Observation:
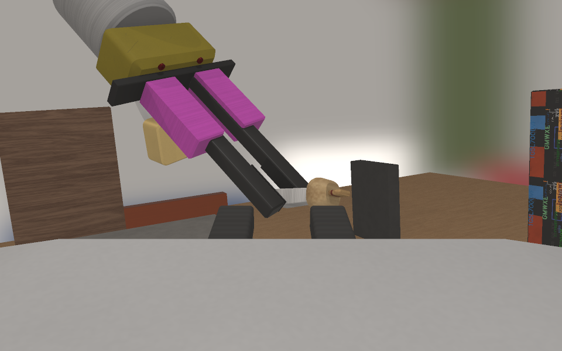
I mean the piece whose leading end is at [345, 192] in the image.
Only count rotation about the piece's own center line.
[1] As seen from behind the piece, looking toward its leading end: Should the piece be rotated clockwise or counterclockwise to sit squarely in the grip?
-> clockwise

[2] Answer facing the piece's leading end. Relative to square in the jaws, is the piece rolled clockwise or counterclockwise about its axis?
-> clockwise
